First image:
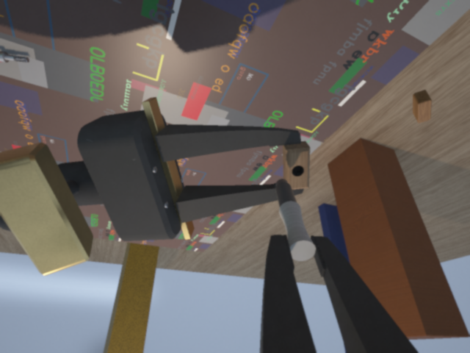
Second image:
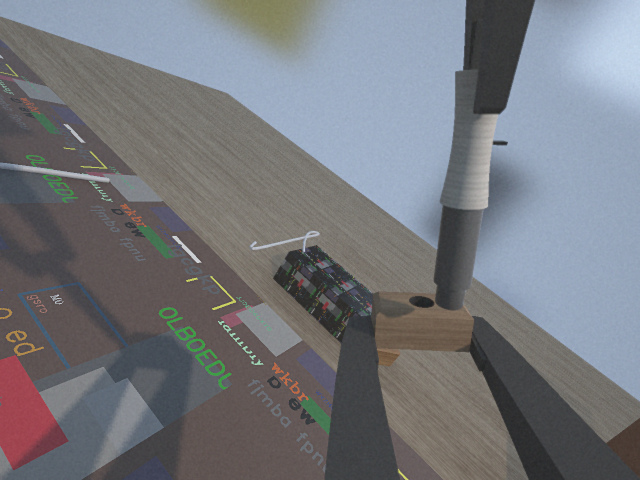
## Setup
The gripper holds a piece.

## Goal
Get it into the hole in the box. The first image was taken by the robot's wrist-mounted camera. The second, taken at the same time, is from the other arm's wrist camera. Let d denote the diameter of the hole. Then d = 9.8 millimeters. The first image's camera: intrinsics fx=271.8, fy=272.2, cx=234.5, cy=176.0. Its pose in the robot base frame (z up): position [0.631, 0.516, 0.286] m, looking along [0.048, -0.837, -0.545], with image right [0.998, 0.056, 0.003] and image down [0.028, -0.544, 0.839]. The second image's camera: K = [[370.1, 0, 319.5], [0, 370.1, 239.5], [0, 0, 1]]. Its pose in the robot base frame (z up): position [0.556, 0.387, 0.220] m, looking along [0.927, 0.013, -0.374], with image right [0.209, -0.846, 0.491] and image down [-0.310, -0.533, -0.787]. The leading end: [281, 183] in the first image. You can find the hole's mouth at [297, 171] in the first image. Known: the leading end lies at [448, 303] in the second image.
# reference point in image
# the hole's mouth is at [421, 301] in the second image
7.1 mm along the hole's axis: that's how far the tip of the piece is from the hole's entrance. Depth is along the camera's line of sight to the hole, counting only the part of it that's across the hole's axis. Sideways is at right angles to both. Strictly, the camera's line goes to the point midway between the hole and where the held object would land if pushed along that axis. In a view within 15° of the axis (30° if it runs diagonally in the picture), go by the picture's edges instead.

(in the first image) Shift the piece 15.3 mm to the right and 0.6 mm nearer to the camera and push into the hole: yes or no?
Yes. It's already straight, so go ahead.
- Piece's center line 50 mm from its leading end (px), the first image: [293, 223]
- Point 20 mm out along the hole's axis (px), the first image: [304, 183]
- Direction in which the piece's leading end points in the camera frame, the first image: [0.00, -0.46, 0.89]
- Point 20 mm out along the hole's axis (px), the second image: [426, 253]
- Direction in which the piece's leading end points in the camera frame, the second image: [0.00, 0.94, 0.35]
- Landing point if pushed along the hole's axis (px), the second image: [446, 321]
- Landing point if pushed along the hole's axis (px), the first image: [280, 179]
